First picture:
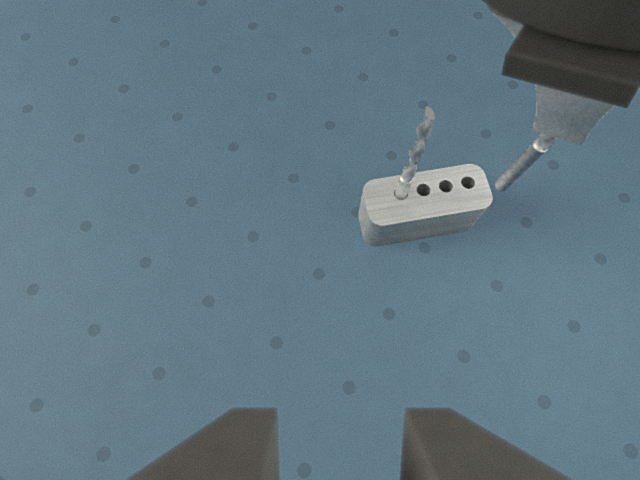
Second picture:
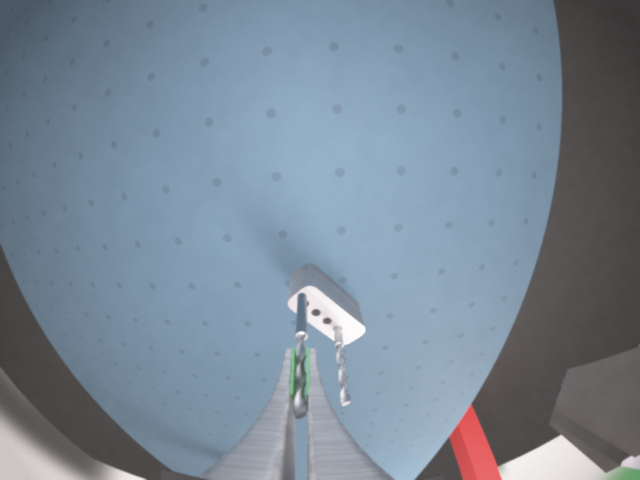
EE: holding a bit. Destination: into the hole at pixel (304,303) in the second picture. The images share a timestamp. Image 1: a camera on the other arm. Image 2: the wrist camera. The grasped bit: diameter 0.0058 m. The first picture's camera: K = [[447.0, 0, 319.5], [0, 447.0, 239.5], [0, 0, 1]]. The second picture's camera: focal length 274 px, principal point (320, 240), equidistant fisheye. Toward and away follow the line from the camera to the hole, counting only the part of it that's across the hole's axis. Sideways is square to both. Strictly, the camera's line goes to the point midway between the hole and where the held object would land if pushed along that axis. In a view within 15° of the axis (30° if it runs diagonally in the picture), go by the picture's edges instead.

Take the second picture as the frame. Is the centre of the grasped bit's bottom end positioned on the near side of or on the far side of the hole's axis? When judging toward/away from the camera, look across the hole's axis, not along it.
Near side
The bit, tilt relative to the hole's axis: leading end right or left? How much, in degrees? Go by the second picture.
Left, 1°
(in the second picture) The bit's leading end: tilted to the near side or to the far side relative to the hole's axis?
Far side
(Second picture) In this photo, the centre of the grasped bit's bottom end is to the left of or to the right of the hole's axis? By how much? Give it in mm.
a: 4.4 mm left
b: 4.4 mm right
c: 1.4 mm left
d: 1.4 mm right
c
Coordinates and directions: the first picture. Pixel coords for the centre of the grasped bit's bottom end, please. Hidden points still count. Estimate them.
(500, 185)
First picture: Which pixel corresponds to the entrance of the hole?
(468, 182)
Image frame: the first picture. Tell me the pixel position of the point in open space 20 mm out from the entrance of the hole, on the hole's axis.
(482, 160)
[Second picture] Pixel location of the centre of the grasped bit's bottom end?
(302, 296)
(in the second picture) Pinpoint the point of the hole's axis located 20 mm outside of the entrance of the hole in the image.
(303, 324)
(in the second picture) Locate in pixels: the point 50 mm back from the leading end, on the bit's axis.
(301, 358)
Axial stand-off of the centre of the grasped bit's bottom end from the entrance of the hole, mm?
8.9 mm
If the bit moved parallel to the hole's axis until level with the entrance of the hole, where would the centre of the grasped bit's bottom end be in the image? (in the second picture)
(302, 287)
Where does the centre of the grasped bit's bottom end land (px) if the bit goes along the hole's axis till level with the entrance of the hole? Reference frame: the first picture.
(493, 195)
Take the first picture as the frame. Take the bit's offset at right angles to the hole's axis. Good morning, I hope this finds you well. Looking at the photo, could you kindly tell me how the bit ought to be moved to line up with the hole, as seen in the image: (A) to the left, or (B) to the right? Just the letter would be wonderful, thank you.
A
